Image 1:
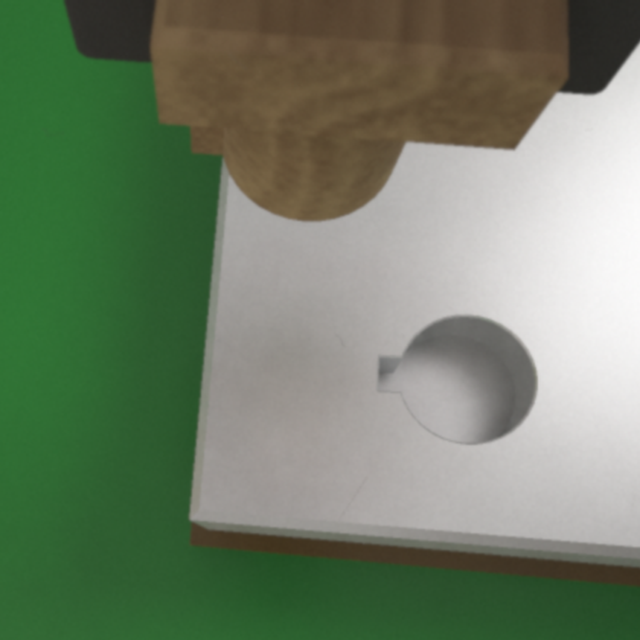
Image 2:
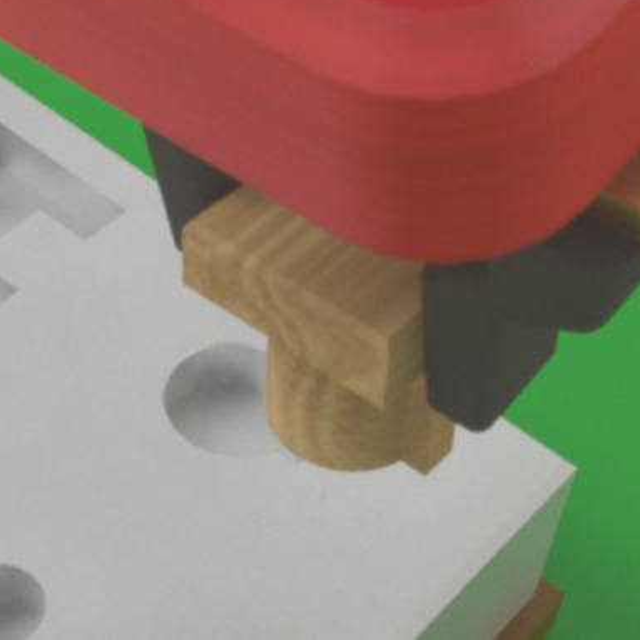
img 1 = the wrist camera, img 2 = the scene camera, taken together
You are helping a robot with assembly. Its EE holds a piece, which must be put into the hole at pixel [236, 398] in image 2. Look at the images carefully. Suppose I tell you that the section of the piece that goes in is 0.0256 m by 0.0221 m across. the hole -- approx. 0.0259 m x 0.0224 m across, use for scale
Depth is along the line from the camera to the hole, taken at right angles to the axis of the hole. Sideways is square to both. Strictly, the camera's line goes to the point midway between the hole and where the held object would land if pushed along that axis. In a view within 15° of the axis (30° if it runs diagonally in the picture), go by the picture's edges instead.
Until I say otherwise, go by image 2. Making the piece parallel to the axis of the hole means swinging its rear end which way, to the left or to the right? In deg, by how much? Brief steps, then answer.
Bottom at (348, 413)
20 mm back along its center line: (357, 304)
If it were straight, that would be at (369, 310)
The difference has a component of 12.8 px to the left
At about 8.08 px/mm, that's 12.8 / 8.08 = 1.6 mm
Its rear end leans asin(1.6 / 20) = 5° that way, so its bottom points to the right
=> 5° right
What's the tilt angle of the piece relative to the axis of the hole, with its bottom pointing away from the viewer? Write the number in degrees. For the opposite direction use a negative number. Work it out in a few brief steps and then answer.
Bottom at (348, 413)
20 mm back along its center line: (357, 304)
If it were straight, that would be at (369, 310)
The difference has a component of 4.6 px away from the viewer
At about 5.94 px/mm, that's 4.6 / 5.94 = 0.8 mm
Its rear end leans asin(0.8 / 20) = 2° that way, so its bottom points toward the viewer
=> -2
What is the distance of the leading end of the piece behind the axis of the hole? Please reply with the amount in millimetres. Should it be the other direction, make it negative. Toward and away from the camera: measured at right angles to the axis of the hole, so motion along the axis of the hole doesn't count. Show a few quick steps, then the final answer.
Image 2: bottom at (348, 413), hole at (236, 398)
Image 1: bottom at (308, 146), hole at (467, 378)
Let g be the gap along the axis, d the offset away from image 2's camera, and s the offset to the right in image 2
s ≈ 15.9 mm
In image 2 it looks 0.3 mm out along the axis: 0.64 g + 0.77 d - 0.03 s = 0.3
In image 1 it looks -34.3 mm across the axis (down is positive): 0.96 d - 0.28 s = -34.3
Solving: g = 38.6 mm, d = -31.1 mm
=> -31.1
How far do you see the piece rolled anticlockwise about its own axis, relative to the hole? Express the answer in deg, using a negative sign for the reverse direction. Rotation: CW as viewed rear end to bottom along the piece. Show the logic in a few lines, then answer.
Across its bottom, its midline runs from (280, 369) to (419, 458)
Matched to the hole, that would run from (279, 370) to (419, 457)
So it's rolled about 1° clockwise
=> -1
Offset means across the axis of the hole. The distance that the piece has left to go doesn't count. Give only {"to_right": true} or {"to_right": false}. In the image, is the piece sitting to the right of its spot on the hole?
{"to_right": true}
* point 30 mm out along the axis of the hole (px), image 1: (530, 317)
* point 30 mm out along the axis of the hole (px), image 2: (256, 265)
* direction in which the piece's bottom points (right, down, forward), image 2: [-0.04, 0.74, 0.67]
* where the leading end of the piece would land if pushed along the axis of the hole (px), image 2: (312, 583)
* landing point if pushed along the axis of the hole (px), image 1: (298, 271)
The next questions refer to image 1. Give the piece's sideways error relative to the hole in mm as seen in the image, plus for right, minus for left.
-34.3 mm
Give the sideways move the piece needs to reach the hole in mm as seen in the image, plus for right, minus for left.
+34.3 mm
